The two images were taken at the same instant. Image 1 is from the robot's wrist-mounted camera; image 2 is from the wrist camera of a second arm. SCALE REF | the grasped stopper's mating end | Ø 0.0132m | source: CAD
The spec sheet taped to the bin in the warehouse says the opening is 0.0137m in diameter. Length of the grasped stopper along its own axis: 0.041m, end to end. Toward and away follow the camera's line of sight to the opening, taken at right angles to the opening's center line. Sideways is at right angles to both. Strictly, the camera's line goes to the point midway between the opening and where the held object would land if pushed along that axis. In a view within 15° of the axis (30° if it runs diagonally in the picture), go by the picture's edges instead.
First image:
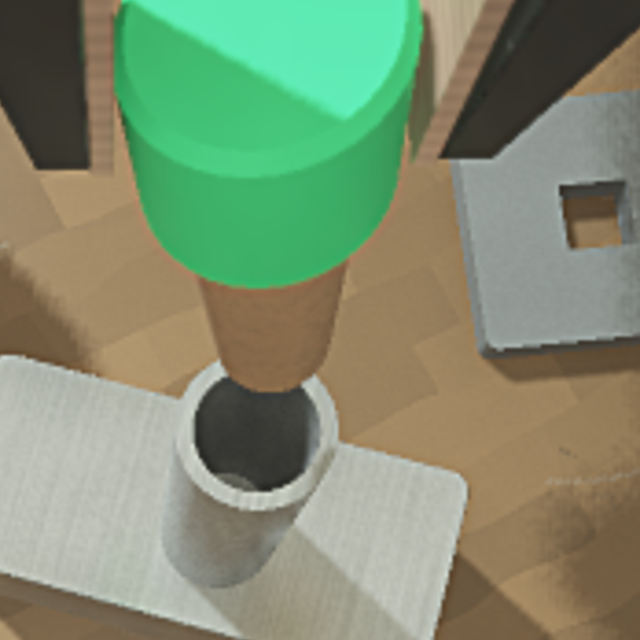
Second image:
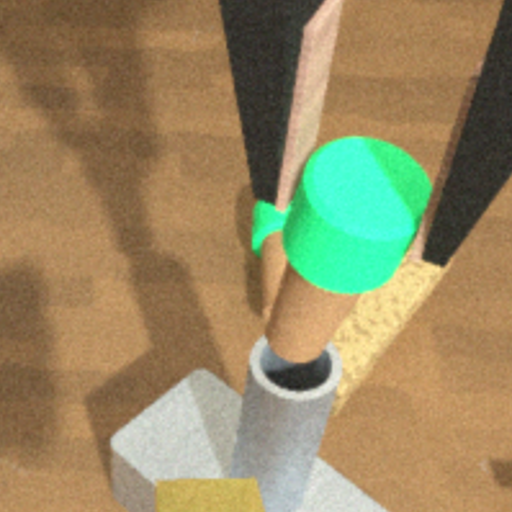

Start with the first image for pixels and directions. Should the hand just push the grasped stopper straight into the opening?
Not yet. Swing the grasped stopper's rear end 9 degrees right, pivoting on its tip. Move the grasped stopper 1.6 mm right and 4.4 mm towards the camera. Then push it straight in.
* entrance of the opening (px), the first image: (256, 429)
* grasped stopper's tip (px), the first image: (272, 338)
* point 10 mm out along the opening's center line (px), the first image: (269, 396)
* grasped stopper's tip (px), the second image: (295, 336)
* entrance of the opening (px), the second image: (296, 362)
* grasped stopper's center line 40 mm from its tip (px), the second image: (369, 186)
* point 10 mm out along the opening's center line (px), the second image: (304, 329)
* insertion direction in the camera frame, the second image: [0.03, 0.55, 0.83]
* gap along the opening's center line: 12.9 mm
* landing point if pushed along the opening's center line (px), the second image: (285, 379)
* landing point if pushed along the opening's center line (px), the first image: (256, 387)
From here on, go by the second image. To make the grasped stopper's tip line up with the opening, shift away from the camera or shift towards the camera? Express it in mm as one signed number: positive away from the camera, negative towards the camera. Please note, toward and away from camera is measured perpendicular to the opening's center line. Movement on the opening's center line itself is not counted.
+4.5
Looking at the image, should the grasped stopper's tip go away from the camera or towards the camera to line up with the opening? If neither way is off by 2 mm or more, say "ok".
away
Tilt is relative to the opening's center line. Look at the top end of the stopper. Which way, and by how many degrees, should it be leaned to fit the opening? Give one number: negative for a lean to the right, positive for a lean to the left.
+8°
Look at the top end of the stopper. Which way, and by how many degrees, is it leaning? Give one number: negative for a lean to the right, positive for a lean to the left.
-8°
